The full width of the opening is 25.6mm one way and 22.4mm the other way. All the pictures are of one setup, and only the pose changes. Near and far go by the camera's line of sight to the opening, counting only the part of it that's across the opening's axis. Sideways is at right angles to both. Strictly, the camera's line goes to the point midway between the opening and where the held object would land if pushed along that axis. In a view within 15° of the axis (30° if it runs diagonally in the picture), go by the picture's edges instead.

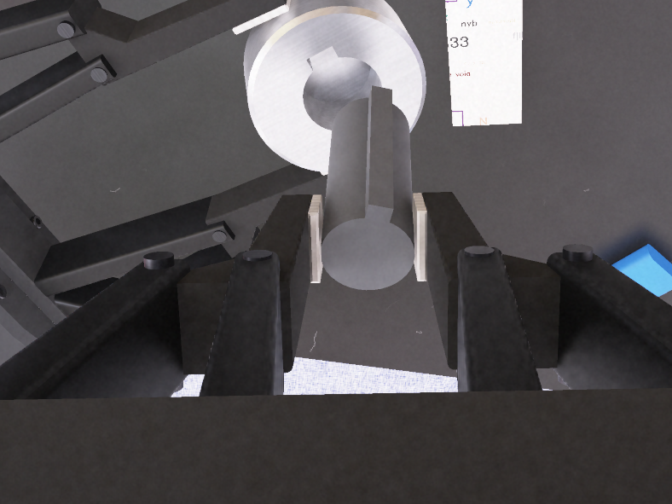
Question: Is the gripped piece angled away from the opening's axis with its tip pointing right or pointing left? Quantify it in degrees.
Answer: Right, 12°
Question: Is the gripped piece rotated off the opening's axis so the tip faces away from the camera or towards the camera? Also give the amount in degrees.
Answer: Towards, 2°
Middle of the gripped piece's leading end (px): (370, 131)
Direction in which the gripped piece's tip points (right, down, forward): [0.02, -0.61, 0.80]
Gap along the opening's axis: 25.4 mm

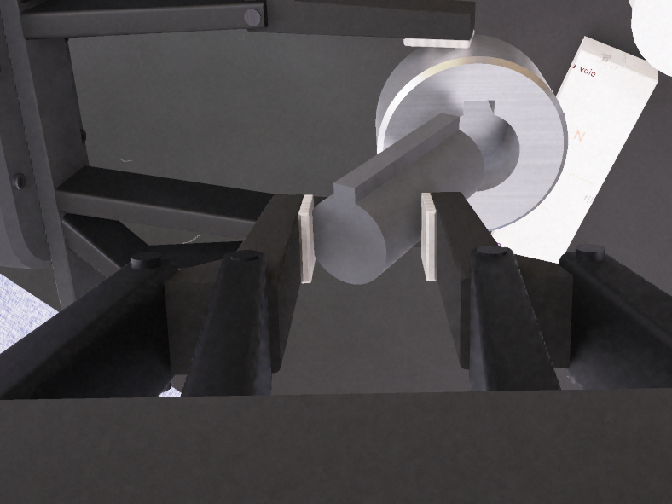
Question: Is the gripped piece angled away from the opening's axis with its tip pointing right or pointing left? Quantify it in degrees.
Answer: Right, 30°
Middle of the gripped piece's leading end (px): (448, 163)
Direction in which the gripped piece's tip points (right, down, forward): [0.52, -0.38, 0.77]
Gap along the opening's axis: 9.1 mm

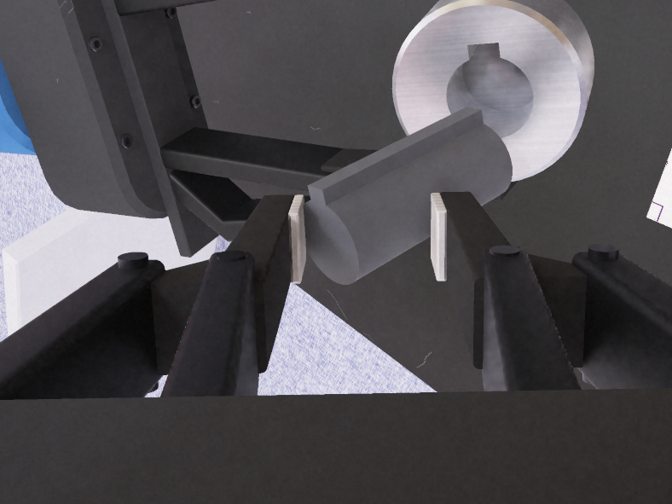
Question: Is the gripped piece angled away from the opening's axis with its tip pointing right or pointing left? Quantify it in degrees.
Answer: Right, 26°
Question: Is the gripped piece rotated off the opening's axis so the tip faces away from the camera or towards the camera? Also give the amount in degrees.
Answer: Towards, 17°
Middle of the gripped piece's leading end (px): (481, 159)
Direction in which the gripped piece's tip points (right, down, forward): [0.74, -0.40, 0.54]
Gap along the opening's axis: 17.6 mm

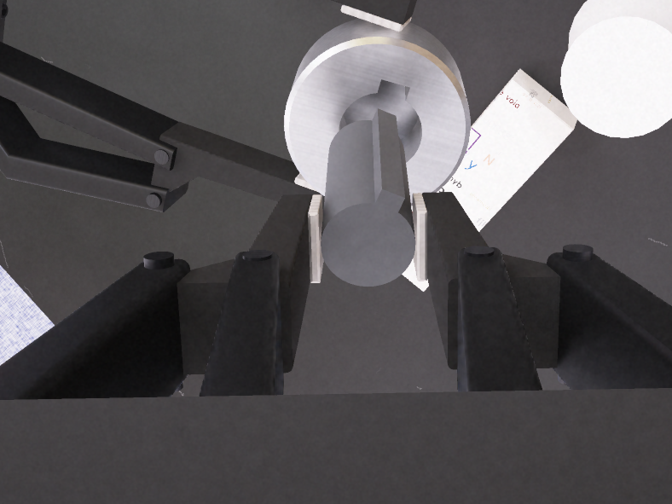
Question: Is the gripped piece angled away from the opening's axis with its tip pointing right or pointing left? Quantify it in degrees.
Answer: Left, 2°
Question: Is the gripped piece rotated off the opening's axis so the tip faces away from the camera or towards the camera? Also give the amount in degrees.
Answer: 0°
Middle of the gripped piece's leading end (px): (366, 156)
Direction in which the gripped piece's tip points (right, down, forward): [-0.01, -0.44, 0.90]
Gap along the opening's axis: 11.7 mm

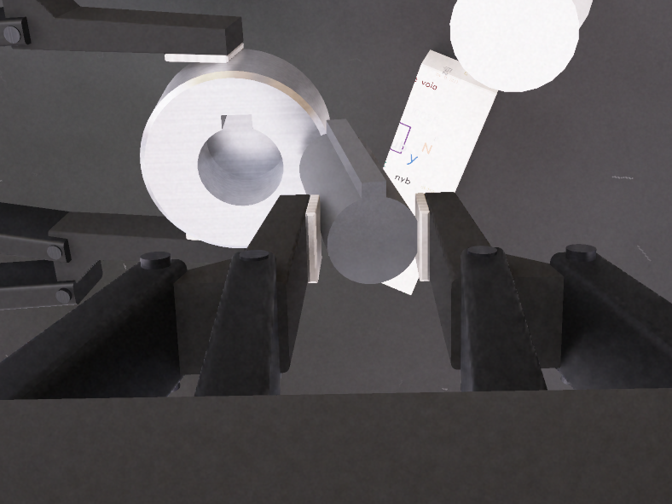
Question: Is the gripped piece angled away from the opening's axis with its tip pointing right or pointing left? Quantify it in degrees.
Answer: Left, 8°
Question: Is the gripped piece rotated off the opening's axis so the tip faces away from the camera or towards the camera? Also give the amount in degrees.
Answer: Away, 5°
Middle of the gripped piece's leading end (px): (337, 168)
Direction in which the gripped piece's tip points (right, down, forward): [-0.19, -0.36, 0.91]
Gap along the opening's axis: 4.4 mm

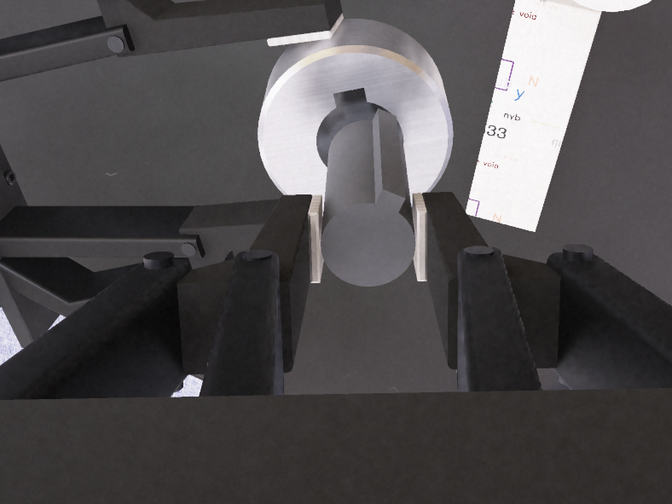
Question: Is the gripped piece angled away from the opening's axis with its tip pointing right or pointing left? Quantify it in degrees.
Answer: 0°
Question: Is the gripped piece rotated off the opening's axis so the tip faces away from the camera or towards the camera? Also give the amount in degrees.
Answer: Away, 3°
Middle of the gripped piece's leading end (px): (366, 156)
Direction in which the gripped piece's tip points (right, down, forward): [-0.01, -0.44, 0.90]
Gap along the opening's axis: 0.8 mm

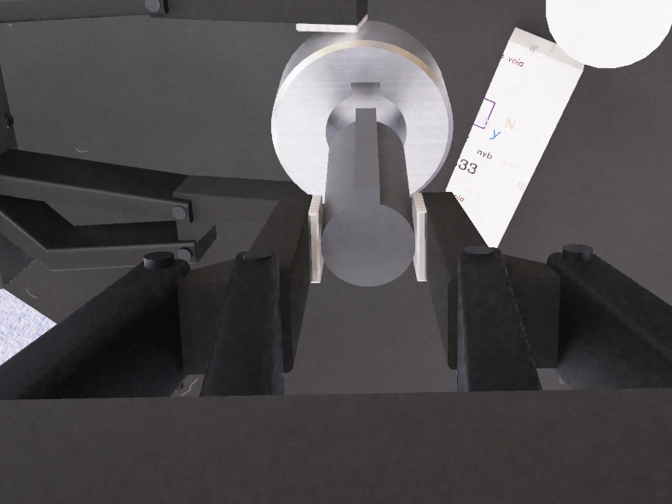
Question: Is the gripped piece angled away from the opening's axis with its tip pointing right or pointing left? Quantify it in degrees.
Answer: 0°
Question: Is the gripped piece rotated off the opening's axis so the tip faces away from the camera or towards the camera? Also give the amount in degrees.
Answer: 0°
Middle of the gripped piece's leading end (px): (366, 156)
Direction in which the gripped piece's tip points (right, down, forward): [-0.01, -0.44, 0.90]
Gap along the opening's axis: 16.8 mm

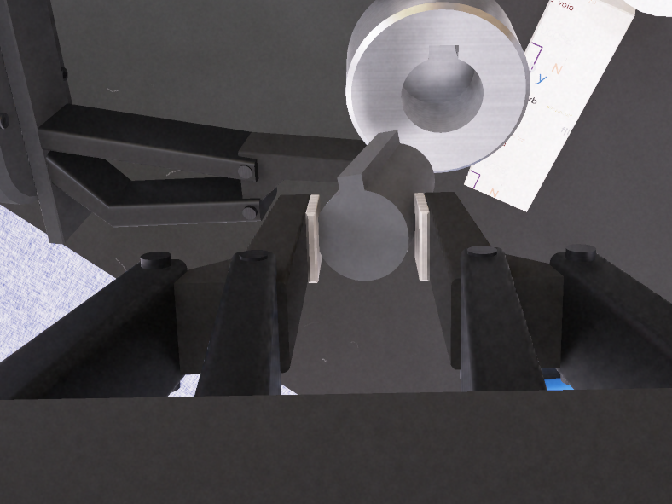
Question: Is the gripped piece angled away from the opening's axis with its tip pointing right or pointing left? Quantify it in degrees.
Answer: Right, 9°
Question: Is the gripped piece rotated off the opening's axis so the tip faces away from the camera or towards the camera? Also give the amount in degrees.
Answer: Away, 17°
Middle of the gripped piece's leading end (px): (397, 180)
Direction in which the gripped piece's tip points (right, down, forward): [0.18, -0.27, 0.94]
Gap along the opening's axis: 20.5 mm
